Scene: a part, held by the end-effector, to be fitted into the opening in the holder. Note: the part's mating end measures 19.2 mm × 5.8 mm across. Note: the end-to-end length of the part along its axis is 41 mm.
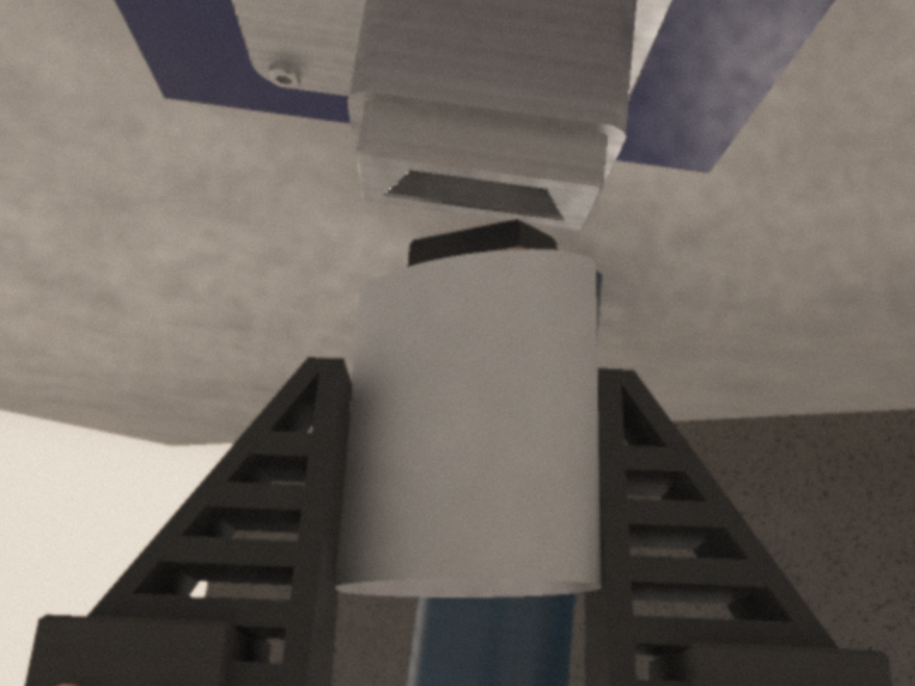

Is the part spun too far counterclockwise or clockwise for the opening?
Counterclockwise

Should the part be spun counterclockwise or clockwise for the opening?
Clockwise

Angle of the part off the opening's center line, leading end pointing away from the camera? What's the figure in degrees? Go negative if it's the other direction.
7

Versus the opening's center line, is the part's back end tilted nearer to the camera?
yes

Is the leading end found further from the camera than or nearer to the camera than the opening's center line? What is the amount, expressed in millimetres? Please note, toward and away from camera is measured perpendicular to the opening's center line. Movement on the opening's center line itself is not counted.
nearer, 1 mm

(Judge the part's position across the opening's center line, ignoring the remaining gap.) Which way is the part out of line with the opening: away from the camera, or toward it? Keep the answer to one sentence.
It is out of line toward the camera.

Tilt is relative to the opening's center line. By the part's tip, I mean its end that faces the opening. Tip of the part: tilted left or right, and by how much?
Left by 5°

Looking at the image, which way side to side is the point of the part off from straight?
Left

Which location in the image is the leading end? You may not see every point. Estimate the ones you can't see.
(473, 239)

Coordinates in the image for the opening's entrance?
(476, 194)

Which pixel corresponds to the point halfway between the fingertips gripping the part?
(469, 377)

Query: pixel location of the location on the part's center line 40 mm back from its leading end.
(460, 580)

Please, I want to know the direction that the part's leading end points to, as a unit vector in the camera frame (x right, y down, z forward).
[0.04, -0.92, 0.38]

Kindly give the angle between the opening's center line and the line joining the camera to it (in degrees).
66°

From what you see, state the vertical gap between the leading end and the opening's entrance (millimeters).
6 mm

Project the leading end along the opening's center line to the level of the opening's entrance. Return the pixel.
(479, 191)
